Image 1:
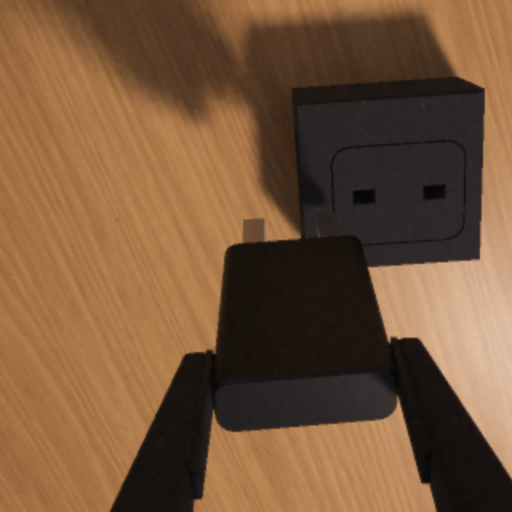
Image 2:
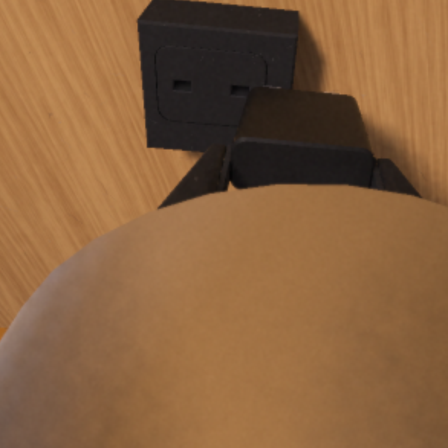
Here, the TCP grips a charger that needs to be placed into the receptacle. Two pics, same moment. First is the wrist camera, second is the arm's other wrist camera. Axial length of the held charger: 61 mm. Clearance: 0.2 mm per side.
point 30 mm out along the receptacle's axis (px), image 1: (425, 238)
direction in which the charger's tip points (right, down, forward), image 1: [-0.05, -0.43, 0.90]
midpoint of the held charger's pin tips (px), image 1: (290, 220)
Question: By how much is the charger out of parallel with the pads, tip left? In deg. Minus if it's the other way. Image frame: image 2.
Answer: -0.9
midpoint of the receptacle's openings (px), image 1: (398, 194)
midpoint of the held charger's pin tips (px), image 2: (301, 94)
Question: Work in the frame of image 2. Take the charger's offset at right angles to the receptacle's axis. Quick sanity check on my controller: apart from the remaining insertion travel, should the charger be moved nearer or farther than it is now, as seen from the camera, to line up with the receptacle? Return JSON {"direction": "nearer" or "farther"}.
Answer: {"direction": "farther"}
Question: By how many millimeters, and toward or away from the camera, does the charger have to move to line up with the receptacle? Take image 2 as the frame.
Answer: 7 mm away from the camera.
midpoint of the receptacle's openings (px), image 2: (211, 88)
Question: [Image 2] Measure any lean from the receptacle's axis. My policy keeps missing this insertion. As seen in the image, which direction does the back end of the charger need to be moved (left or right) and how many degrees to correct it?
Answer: Right, 1.9 degrees
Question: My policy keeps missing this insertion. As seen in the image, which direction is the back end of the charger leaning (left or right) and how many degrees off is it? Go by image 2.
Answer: Left, 1.9 degrees
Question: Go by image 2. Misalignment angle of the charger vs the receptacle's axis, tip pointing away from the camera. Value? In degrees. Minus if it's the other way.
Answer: 11.1
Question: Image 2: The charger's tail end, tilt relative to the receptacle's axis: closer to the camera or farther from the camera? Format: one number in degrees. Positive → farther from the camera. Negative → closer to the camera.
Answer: -11.1
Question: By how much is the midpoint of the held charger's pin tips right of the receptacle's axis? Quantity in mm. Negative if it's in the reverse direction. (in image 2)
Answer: 34
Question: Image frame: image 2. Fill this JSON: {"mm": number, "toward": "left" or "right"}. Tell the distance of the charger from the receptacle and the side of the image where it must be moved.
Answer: {"mm": 34, "toward": "left"}
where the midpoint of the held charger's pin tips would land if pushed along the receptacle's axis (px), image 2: (301, 87)
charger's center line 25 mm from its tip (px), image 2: (301, 118)
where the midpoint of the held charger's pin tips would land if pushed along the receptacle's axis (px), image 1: (290, 214)
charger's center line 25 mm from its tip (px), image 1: (295, 276)
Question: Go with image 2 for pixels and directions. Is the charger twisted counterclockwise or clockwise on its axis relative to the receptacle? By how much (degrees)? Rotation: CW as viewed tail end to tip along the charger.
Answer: 0.0°
